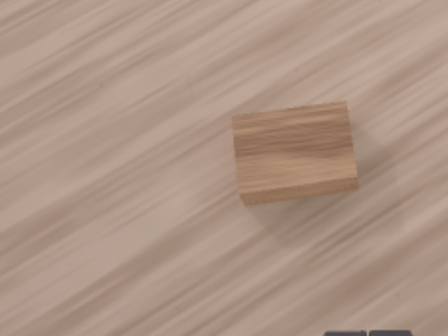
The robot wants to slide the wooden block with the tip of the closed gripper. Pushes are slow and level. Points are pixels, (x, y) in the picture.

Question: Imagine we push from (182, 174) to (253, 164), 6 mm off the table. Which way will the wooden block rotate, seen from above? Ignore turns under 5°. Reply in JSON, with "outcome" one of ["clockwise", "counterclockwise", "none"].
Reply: {"outcome": "none"}
